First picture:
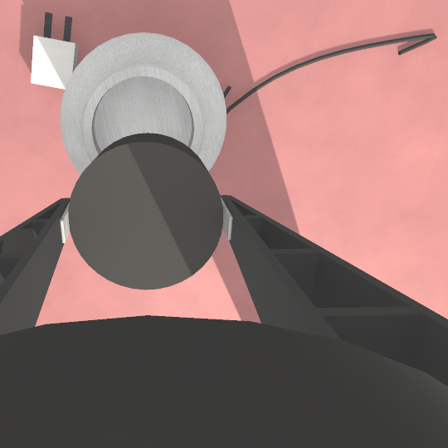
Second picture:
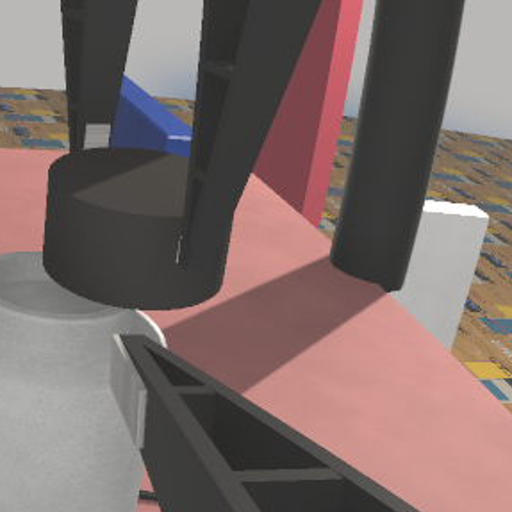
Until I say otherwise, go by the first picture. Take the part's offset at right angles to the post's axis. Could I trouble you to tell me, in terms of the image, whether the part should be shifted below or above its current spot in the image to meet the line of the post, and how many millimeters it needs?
Above, 30.1 mm
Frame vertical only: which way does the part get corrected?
Toward the top
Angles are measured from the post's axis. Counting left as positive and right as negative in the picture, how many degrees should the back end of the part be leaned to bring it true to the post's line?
-2°
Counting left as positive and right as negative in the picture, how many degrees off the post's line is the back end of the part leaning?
2°
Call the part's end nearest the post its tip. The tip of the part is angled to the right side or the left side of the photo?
It is angled to the right side.
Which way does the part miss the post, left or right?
right
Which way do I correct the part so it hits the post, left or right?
left
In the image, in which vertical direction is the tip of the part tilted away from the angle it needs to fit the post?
Down
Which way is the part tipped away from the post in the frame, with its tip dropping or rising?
dropping
